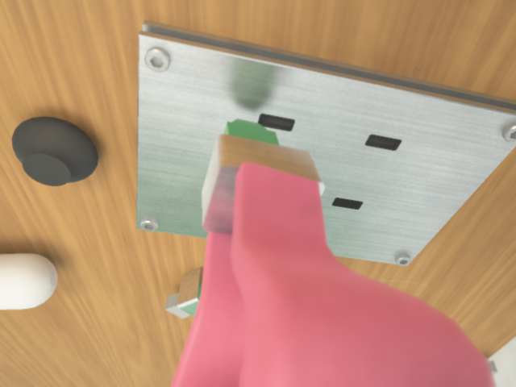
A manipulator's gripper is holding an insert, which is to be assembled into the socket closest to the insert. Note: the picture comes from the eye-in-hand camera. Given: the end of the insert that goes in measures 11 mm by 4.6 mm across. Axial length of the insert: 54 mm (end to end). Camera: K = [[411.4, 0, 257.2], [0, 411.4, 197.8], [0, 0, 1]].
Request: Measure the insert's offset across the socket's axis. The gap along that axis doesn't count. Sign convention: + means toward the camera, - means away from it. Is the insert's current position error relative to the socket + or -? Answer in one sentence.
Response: The error is +.

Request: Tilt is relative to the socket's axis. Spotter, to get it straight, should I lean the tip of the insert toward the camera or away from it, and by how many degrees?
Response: Toward the camera, 9°

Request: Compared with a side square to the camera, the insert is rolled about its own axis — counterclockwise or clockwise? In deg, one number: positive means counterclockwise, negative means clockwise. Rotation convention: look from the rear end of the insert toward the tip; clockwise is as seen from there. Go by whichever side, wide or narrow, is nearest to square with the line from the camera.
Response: -26

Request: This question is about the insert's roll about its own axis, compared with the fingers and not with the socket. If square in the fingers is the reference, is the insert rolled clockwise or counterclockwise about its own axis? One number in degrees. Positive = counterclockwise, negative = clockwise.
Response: 3

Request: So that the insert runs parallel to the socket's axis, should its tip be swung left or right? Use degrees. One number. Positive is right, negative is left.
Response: 7

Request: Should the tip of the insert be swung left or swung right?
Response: It should be swung right.

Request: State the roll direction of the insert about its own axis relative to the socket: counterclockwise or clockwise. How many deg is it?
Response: 5 degrees clockwise

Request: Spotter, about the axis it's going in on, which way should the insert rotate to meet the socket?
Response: Counterclockwise

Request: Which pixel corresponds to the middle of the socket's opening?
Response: (276, 122)

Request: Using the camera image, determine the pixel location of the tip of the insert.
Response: (246, 125)

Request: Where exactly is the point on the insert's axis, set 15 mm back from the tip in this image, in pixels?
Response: (251, 151)

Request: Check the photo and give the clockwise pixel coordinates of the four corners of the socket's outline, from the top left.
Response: (260, 112), (296, 119), (291, 132), (256, 125)

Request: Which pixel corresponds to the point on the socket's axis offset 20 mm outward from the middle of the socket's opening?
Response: (278, 166)

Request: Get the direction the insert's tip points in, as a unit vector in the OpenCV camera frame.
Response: [-0.12, -0.62, 0.77]

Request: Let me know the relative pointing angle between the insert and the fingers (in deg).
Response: 11

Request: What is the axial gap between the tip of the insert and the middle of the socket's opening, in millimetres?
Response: 4.8

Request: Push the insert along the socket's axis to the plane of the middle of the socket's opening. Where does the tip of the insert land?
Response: (246, 115)

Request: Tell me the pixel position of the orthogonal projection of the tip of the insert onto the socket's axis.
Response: (276, 132)
